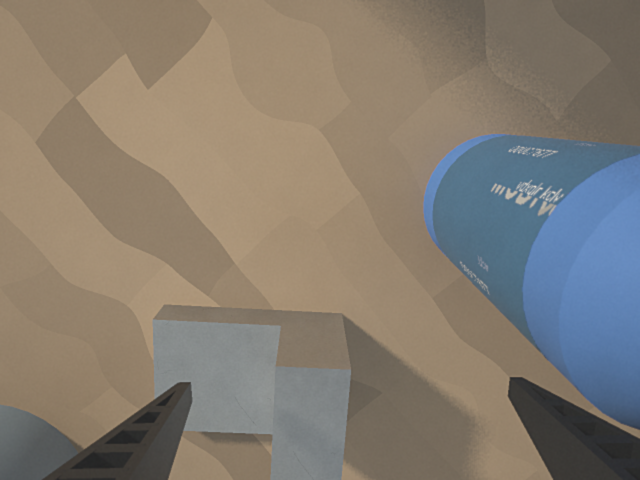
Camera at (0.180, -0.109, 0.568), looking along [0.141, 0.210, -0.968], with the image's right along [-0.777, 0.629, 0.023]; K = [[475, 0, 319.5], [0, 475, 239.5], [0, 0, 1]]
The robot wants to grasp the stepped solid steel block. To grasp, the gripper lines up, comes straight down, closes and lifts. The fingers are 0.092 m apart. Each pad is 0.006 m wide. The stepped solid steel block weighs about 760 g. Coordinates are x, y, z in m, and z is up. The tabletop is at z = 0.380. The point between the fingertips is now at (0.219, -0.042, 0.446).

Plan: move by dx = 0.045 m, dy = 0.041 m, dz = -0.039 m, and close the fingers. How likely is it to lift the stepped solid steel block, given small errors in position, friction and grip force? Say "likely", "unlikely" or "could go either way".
could go either way

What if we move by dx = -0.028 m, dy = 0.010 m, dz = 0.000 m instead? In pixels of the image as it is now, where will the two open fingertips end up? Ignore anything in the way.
(287, 360) and (607, 355)

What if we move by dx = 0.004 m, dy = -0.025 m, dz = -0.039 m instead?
(161, 288) and (417, 285)

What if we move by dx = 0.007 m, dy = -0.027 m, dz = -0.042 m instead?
(155, 287) and (407, 284)

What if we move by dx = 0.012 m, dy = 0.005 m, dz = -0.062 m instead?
(214, 333) and (432, 330)

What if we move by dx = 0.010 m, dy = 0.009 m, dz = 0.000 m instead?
(186, 432) and (495, 426)

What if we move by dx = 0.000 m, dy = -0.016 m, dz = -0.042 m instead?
(189, 298) and (439, 295)
